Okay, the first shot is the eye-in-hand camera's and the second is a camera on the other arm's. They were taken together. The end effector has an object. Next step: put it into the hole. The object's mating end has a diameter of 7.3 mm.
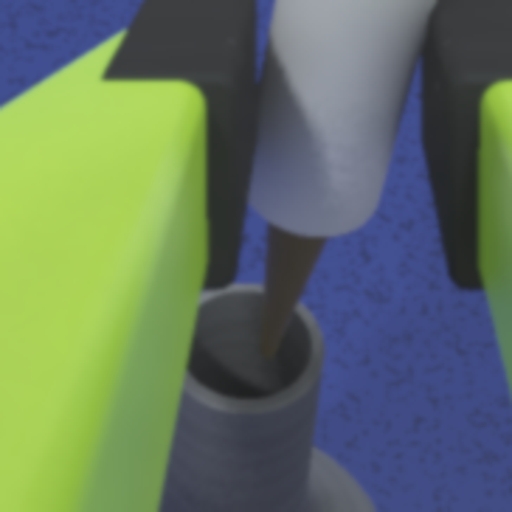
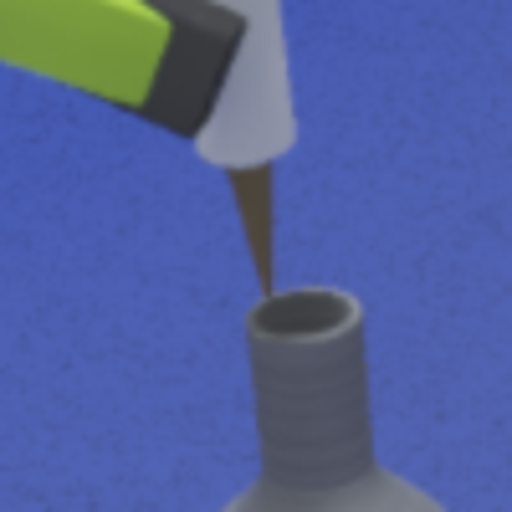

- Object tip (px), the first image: [267, 352]
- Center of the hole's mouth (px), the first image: [245, 343]
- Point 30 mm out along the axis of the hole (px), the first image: [264, 127]
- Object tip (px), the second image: [268, 294]
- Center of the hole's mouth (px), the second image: [303, 312]
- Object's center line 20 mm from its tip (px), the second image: [249, 166]
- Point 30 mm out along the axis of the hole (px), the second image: [282, 111]
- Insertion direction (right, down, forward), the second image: [0.10, 0.89, 0.45]
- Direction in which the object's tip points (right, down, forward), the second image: [0.12, 0.84, 0.53]
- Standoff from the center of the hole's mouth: 4 mm
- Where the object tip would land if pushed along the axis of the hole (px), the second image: [270, 319]
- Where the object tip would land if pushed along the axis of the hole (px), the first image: [264, 378]
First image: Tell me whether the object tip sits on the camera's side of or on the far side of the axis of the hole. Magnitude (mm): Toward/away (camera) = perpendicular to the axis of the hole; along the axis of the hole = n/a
4 mm to the camera's side
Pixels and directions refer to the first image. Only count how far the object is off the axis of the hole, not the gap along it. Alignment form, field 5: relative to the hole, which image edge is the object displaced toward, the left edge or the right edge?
Right edge
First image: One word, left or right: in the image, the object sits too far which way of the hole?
right
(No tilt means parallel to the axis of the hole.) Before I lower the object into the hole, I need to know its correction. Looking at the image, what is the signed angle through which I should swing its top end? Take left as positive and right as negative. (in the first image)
6°
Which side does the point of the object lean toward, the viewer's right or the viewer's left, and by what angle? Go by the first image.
The viewer's left, 6°
